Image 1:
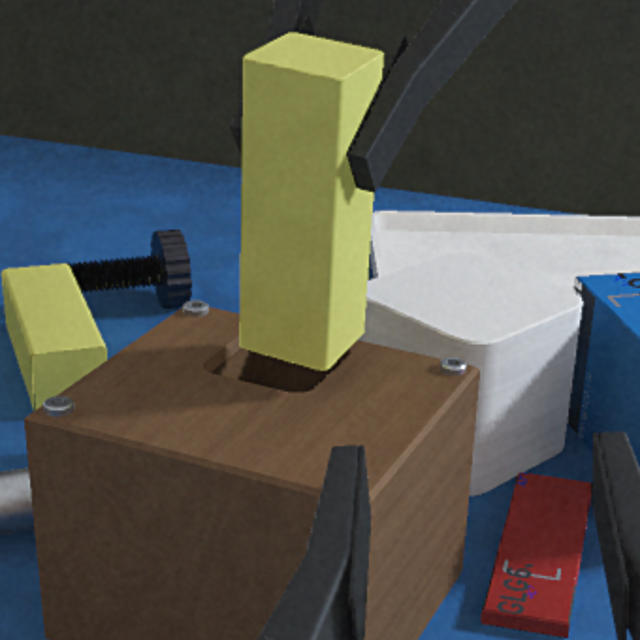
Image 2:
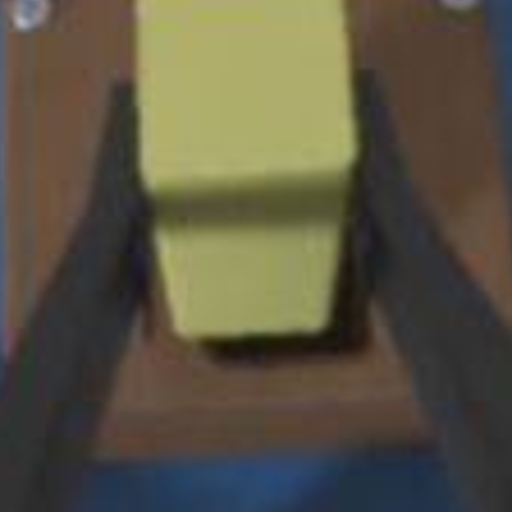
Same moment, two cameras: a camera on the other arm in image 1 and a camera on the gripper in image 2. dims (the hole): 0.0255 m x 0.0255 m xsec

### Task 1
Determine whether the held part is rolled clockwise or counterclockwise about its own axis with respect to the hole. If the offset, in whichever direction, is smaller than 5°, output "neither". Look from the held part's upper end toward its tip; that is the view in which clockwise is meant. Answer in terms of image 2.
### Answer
neither
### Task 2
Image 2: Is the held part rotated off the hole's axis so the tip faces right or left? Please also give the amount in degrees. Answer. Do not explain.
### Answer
3° right
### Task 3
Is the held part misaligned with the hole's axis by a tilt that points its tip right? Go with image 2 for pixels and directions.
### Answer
Yes
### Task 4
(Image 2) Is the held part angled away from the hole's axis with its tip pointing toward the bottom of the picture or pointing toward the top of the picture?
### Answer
Down
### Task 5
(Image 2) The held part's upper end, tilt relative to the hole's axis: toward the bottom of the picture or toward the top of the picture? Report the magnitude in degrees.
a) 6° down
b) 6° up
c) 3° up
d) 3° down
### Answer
c
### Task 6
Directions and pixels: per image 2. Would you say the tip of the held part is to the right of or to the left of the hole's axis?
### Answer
Left
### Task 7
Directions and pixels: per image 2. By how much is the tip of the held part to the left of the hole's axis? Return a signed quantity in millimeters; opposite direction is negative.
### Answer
7.1
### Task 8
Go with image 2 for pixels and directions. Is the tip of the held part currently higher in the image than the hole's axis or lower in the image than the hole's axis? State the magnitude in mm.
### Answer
0.7 mm higher
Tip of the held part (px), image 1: (302, 339)
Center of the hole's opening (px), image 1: (278, 358)
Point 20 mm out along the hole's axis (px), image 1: (278, 283)
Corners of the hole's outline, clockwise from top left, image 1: (206, 368), (255, 329), (346, 349), (302, 391)
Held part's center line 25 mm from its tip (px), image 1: (306, 245)
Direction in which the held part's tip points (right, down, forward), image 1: [-0.09, 0.84, 0.54]
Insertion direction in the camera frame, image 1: [-0.06, 0.87, 0.49]
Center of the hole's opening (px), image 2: (292, 274)
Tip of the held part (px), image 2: (249, 258)
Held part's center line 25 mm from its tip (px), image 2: (248, 205)
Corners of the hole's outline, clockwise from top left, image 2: (207, 200), (365, 193), (378, 350), (215, 358)
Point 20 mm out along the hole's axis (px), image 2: (301, 241)
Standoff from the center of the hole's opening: 7.3 mm
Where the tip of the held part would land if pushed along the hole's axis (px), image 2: (247, 270)
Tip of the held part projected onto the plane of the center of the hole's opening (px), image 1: (302, 366)
